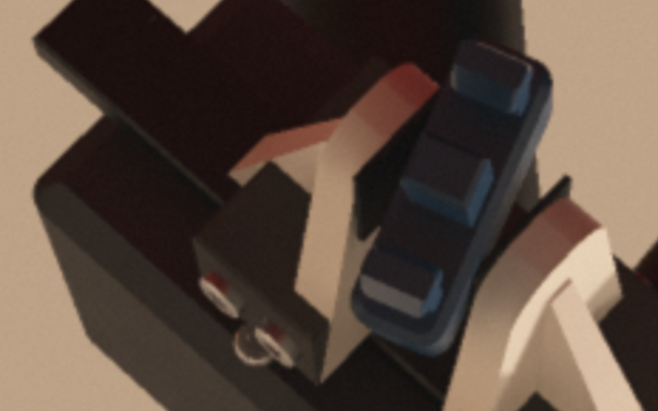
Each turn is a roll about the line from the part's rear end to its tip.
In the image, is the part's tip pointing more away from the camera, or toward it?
toward
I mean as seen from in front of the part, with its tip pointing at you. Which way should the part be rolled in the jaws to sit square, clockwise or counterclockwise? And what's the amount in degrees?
17.4° clockwise
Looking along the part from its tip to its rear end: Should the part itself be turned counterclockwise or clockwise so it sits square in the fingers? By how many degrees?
17.4° clockwise
